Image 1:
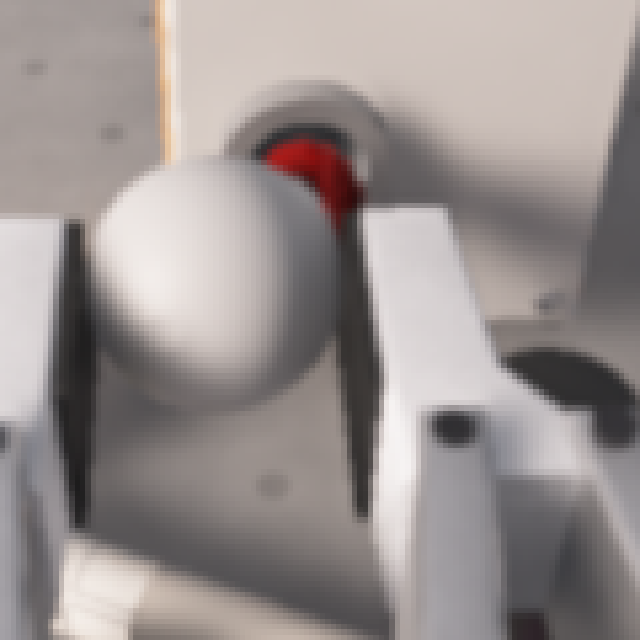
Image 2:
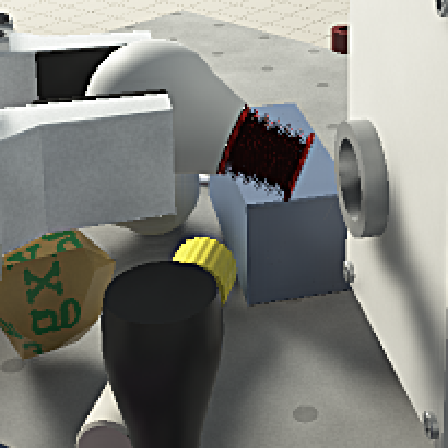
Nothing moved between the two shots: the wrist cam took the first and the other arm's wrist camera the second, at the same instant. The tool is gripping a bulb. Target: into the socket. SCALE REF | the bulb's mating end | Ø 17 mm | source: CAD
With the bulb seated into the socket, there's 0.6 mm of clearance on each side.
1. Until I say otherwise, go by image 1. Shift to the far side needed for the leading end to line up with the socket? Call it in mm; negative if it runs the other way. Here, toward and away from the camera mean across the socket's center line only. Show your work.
Image 1: leading end at (311, 197), socket at (305, 171)
Image 2: leading end at (302, 168), socket at (349, 178)
Let g be the gap along the axis, d the offset away from image 1's camera, and s the offset to the right in image 1
s ≈ 0.4 mm
In image 1 it looks 3.8 mm out along the axis: 0.62 g + 0.79 d = 3.8
In image 2 it looks 10.1 mm out along the axis: 0.97 g + 0.09 d - 0.24 s = 10.1
Solving: g = 10.9 mm, d = -3.7 mm
Final answer: 3.7

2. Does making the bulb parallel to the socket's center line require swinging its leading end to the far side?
no

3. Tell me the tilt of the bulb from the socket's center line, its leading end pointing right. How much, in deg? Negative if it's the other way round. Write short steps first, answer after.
Leading end at (311, 197)
50 mm back along its center line: (167, 328)
If it were straight, that would be at (341, 472)
The difference has a component of 153.5 px left
At about 8.9 px/mm, that's 153.5 / 8.9 = 17.2 mm
Its tail end leans asin(17.2 / 50) = 20° that way, so its leading end points right
Final answer: 20
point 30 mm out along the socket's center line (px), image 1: (320, 310)
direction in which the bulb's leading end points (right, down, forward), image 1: [0.38, -0.35, 0.85]
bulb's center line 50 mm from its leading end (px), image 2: (97, 83)
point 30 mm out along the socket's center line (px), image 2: (217, 193)
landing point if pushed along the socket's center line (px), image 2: (349, 163)
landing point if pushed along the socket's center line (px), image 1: (306, 150)
